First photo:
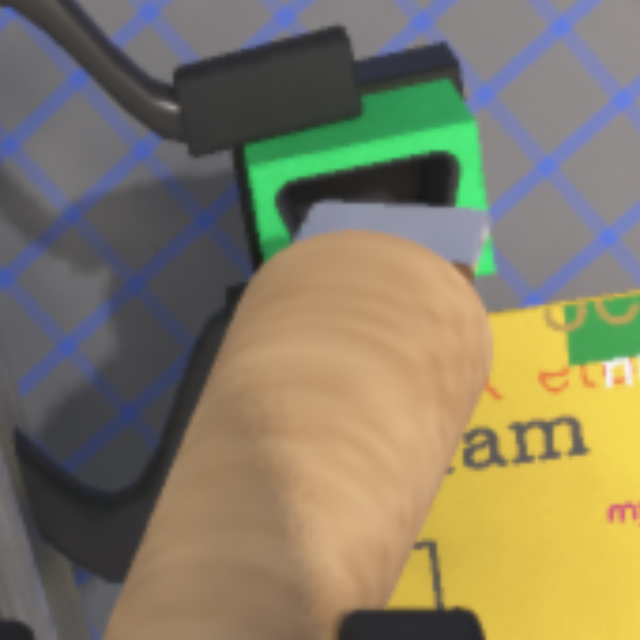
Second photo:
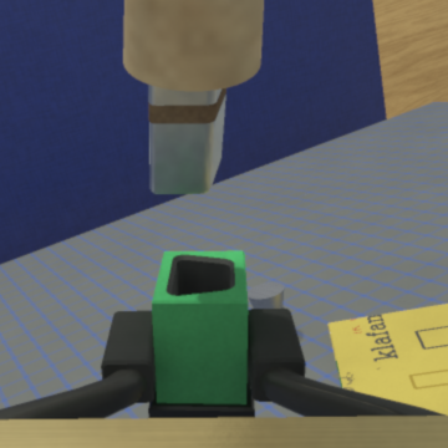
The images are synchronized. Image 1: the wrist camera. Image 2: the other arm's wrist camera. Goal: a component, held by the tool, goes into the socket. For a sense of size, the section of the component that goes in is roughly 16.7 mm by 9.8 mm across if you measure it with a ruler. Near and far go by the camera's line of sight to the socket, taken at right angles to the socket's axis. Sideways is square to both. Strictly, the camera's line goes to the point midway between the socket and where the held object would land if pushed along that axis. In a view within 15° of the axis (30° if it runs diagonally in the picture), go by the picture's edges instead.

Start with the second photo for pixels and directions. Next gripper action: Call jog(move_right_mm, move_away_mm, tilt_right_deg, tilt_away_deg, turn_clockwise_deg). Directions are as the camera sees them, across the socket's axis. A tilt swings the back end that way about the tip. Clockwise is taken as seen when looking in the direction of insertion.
jog(2.1, -1.1, -3, 17, -9)
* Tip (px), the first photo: (400, 251)
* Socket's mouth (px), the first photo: (372, 221)
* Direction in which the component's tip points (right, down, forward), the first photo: [0.32, -0.53, 0.79]
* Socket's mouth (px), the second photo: (202, 273)
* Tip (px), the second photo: (188, 172)
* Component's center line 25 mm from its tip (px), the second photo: (193, 22)
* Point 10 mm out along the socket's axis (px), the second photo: (201, 221)
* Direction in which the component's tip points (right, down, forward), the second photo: [-0.01, 0.73, 0.68]
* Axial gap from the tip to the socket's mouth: 0.019 m
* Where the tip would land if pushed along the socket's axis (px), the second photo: (190, 271)
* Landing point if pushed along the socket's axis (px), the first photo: (379, 199)
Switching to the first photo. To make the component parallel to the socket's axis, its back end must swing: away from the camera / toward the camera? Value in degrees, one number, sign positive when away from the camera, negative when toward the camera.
-0.5
